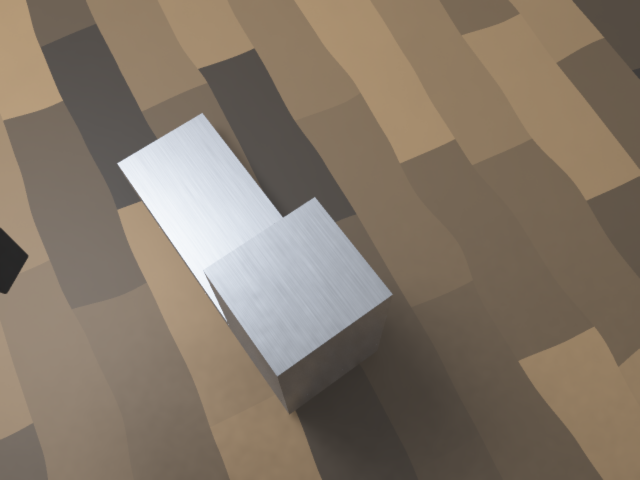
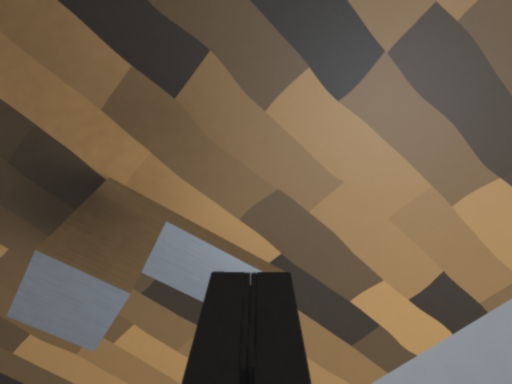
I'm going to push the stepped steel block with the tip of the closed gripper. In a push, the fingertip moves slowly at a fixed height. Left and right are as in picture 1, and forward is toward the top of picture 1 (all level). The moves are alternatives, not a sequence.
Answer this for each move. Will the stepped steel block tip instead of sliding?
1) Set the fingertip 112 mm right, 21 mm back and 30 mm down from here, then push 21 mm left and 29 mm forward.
No.
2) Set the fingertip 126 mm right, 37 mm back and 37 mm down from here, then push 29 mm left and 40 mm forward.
No.
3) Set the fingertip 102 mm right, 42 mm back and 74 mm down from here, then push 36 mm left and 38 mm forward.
No.
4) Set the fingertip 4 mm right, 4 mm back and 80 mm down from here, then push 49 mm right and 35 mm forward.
No.
